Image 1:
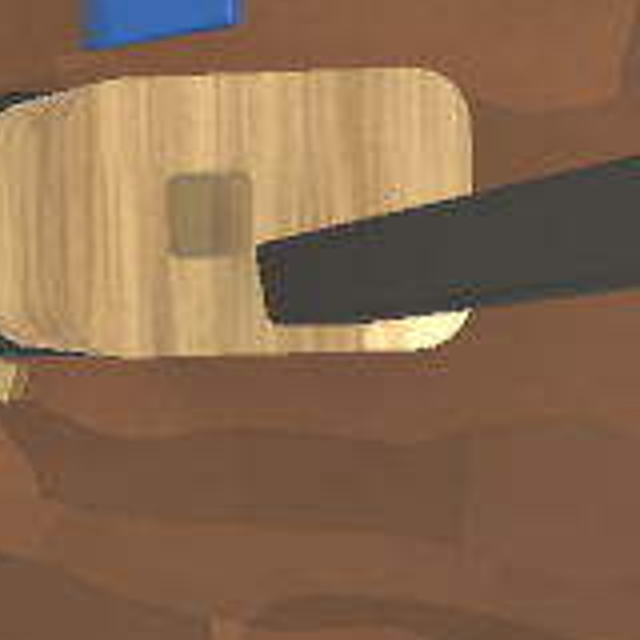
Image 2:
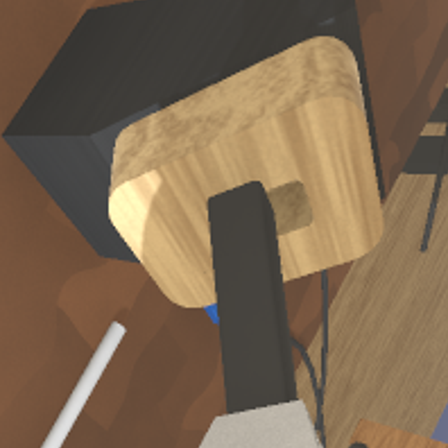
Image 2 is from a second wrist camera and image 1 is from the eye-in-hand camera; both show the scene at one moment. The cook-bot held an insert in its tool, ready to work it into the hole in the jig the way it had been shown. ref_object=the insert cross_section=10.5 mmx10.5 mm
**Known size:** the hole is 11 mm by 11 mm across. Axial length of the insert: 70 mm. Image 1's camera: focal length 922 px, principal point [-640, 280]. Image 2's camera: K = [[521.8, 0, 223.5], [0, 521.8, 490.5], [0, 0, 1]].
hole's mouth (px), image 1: [212, 215]
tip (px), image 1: [305, 283]
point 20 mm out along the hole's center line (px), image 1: [379, 204]
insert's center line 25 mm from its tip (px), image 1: [560, 237]
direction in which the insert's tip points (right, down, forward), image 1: [0.04, 0.18, 0.98]
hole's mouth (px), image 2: [281, 212]
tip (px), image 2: [241, 208]
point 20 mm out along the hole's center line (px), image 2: [287, 290]
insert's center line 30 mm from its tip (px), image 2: [258, 357]
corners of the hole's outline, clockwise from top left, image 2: [246, 199], [300, 178], [315, 224], [264, 242]
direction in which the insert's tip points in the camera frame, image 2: [-0.09, -0.97, 0.21]
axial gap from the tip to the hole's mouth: 6.3 mm
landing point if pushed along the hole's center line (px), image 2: [240, 184]
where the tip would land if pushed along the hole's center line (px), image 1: [256, 282]
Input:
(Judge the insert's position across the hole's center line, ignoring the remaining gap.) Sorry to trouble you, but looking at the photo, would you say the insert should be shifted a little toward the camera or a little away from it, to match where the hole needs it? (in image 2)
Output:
away
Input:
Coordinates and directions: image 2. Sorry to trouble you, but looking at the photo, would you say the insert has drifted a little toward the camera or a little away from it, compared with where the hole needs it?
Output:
toward
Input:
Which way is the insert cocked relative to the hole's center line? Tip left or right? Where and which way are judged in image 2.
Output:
left
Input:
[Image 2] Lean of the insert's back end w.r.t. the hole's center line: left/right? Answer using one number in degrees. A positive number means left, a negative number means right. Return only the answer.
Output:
-3.3
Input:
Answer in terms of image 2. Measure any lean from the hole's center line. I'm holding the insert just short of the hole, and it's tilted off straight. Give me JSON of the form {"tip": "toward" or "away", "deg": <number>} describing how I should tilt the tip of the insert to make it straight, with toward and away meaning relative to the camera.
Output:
{"tip": "away", "deg": 10.4}
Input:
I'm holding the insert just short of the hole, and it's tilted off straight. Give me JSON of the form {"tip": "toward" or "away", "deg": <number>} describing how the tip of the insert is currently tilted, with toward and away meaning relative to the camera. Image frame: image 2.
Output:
{"tip": "toward", "deg": 10.4}
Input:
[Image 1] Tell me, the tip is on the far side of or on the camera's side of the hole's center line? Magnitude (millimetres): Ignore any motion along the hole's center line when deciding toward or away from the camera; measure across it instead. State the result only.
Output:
far side, 5.4 mm
